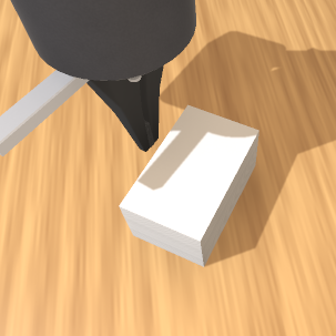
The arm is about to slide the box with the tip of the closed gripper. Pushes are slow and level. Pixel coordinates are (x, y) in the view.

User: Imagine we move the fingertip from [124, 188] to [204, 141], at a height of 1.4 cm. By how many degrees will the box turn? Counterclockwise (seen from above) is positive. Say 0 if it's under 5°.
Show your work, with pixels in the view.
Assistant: In the view, it goes mostly right.
The center of mass is at [195, 183].
The push's line passes above the center of mass.
Pushing right, above the center of mass, turns it clockwise.
Answer: -19
